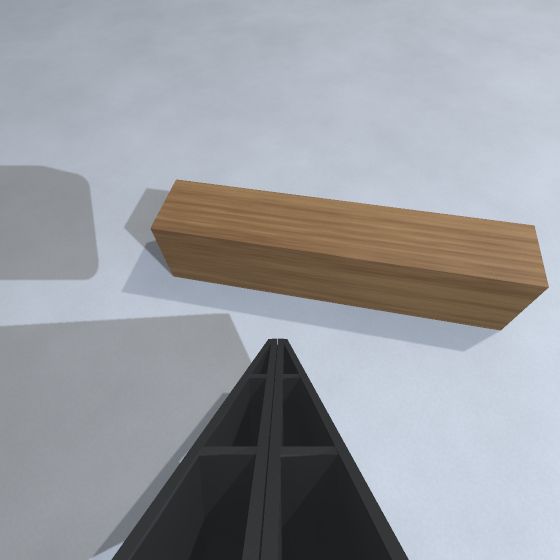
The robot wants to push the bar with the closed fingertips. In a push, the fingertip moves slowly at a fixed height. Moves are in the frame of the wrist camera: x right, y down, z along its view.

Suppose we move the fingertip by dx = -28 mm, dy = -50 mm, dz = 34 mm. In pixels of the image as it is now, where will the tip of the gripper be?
(206, 214)

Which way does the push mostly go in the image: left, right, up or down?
up

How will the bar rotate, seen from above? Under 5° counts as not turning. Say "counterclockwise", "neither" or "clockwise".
clockwise
